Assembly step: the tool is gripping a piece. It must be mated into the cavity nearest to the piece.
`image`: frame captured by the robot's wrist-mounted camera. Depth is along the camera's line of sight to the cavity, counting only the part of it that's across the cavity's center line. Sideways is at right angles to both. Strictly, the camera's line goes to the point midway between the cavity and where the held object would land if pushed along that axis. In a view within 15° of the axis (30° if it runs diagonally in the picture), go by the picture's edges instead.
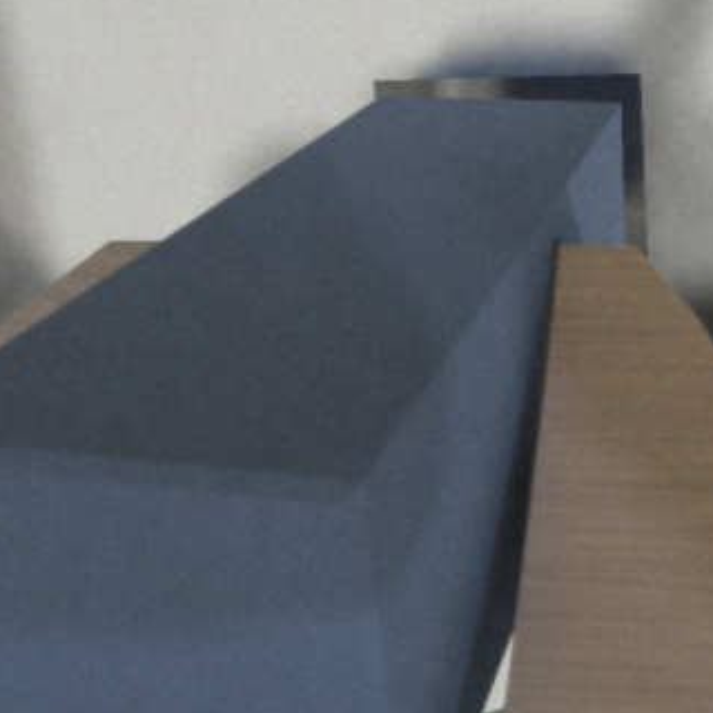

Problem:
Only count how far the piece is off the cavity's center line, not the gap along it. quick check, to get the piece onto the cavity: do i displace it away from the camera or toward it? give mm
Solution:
away from the camera, 1 mm
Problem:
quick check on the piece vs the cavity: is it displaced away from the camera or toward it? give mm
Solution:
toward the camera, 1 mm
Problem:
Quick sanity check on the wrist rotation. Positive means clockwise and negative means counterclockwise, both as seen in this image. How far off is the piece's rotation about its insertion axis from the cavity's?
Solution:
2°
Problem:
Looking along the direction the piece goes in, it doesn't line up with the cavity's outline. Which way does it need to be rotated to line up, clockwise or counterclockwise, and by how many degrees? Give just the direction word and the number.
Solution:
counterclockwise 2
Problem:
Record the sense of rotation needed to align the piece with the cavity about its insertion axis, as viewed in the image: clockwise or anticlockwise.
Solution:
anticlockwise
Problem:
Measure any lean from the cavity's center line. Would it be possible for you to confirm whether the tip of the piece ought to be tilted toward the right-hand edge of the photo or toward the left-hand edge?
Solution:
It ought to be tilted toward the left-hand edge.
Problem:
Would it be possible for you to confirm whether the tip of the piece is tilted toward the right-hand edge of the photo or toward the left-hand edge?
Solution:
It is tilted toward the right-hand edge.
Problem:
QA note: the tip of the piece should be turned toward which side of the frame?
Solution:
Left
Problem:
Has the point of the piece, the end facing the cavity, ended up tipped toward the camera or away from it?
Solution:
Toward the camera
